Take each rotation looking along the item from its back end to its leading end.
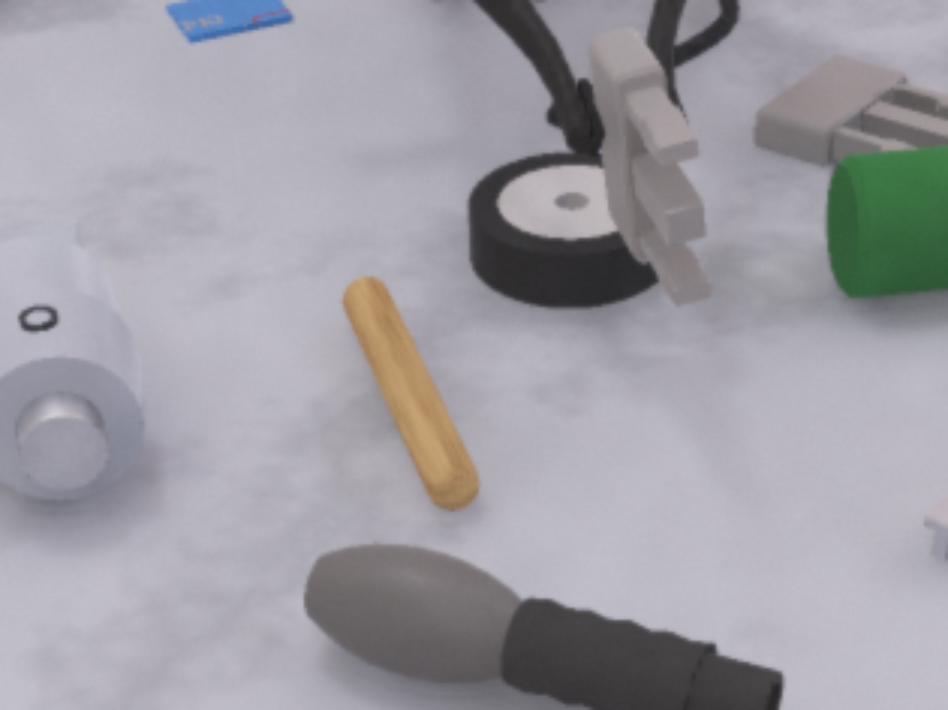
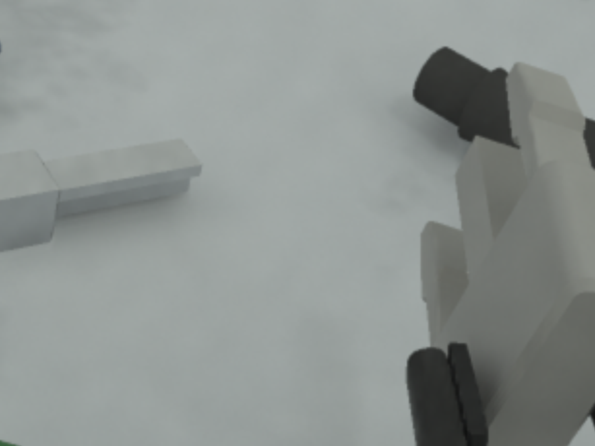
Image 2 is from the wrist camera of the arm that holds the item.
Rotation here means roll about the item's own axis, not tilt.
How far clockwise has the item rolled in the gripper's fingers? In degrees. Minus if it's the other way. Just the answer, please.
20
